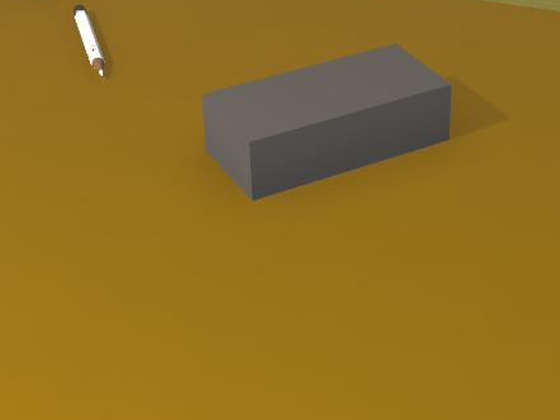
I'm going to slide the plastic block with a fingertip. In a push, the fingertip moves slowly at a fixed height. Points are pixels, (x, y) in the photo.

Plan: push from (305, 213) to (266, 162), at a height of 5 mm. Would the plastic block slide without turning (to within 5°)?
No.
